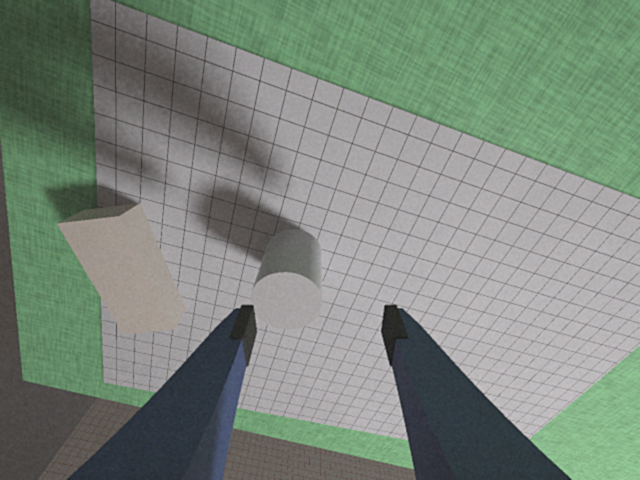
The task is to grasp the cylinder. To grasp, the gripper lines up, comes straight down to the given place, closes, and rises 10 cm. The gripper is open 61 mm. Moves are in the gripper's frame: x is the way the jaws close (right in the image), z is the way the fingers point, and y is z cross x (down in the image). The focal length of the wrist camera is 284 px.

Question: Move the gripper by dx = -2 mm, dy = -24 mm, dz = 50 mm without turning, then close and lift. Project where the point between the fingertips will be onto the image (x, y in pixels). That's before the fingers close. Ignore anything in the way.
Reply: (315, 229)

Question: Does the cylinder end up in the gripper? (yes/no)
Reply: no
